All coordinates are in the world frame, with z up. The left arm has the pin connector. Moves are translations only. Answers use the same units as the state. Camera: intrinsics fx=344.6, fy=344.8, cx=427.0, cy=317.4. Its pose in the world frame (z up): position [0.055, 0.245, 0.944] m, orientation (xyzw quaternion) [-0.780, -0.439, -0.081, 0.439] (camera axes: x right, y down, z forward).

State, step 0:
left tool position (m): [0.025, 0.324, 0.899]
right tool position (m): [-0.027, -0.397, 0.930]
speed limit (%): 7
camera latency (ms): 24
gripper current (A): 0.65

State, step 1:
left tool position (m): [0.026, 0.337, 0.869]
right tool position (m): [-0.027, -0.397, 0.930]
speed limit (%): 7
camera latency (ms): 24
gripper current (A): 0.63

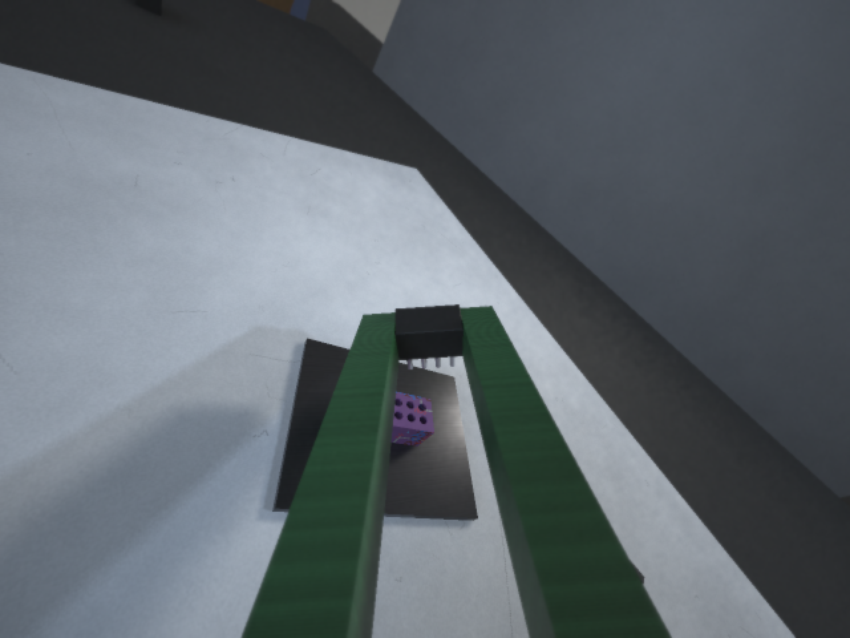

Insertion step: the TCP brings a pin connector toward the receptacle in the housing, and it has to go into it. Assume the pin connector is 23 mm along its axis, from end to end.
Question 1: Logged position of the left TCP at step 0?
[0.025, 0.324, 0.899]

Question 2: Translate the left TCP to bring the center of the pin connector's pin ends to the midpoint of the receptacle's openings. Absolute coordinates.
[0.034, 0.325, 0.855]
